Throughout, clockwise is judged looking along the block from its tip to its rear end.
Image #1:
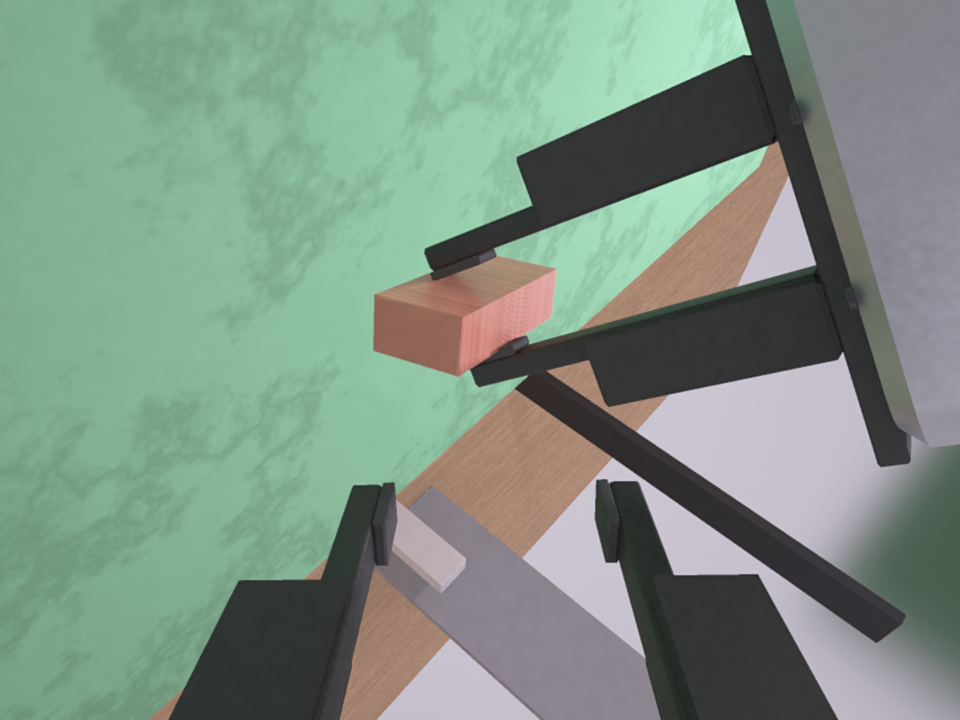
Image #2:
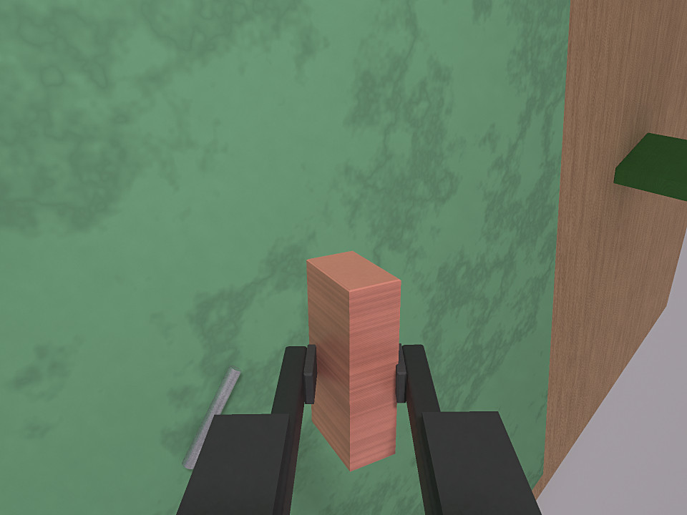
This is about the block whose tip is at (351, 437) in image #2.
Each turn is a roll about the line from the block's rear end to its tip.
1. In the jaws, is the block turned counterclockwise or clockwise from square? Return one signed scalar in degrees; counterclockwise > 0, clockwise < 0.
-29
